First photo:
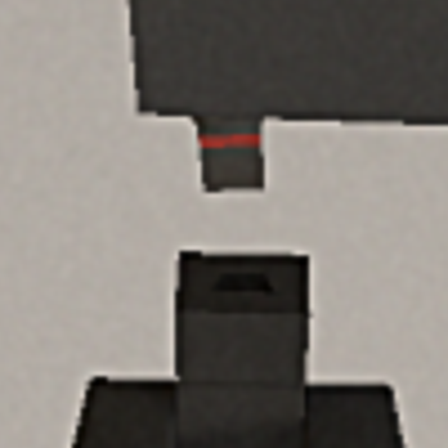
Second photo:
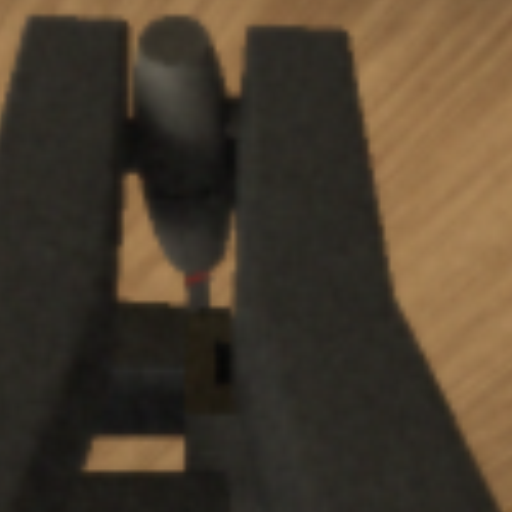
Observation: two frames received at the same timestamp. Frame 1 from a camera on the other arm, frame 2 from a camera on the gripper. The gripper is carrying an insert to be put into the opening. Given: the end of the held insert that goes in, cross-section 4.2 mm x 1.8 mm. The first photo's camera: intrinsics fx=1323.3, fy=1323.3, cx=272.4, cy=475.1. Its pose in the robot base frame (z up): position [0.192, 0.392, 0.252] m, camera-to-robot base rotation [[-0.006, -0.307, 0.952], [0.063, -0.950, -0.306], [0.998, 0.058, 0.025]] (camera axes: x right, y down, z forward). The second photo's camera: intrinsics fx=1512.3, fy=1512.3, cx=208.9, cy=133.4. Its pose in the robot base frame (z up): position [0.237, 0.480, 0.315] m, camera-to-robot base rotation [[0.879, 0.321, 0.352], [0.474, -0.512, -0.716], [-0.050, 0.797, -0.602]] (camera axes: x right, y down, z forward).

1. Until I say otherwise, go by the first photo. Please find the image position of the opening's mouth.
(242,282)
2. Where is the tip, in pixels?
(234,183)
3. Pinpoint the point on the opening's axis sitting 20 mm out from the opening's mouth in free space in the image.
(247,36)
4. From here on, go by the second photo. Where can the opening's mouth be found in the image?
(227,363)
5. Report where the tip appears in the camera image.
(200,291)
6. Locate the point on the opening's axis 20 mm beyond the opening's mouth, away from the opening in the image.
(232,233)
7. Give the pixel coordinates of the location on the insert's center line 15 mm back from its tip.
(187,171)
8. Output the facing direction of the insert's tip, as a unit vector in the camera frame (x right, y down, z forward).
[0.06, 0.68, 0.73]
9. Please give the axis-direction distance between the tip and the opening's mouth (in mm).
10.4
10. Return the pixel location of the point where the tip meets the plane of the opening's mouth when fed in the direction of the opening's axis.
(199,355)
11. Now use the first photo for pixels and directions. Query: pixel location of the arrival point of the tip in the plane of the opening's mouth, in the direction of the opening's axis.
(233,302)
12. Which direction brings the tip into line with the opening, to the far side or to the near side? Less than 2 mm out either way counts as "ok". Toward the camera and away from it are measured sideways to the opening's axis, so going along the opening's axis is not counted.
far side
